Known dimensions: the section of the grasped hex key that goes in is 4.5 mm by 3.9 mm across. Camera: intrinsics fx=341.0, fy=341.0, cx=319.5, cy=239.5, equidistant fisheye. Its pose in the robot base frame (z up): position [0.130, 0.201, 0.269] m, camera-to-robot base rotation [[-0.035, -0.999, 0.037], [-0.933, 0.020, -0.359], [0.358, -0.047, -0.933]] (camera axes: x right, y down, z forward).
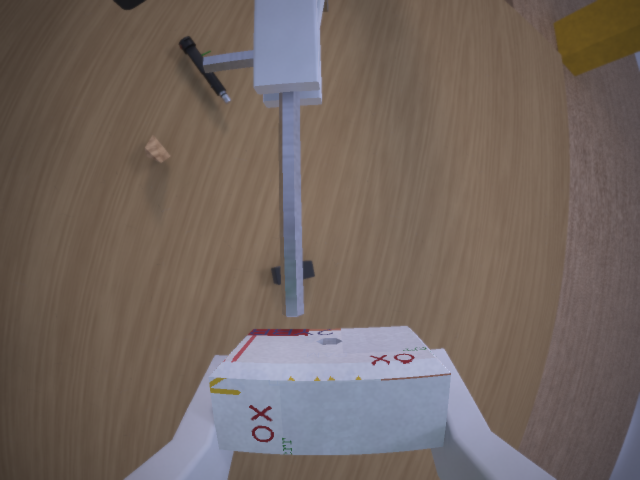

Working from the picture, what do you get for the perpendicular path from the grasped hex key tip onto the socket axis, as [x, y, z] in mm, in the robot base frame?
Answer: [-0.3, -4.3, 8.8]
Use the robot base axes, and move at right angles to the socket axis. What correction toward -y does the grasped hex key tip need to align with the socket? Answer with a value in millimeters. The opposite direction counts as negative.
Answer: +4.3
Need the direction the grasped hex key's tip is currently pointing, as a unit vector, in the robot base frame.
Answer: [-1.00, 0.00, -0.03]
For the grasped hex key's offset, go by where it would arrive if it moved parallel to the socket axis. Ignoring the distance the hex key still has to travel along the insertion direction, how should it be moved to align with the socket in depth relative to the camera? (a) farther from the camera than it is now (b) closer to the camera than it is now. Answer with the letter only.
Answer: b
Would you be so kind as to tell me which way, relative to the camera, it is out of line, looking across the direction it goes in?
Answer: Away from the camera
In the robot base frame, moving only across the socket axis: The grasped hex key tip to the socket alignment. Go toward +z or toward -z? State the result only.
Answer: +z
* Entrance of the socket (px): (329, 341)
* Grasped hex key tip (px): (293, 315)
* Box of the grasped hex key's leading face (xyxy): [282, 313, 303, 317]
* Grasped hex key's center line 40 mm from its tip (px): (289, 123)
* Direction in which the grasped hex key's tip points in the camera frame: [0.02, 1.00, -0.01]
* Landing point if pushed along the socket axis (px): (293, 332)
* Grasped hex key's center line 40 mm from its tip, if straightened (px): (289, 123)
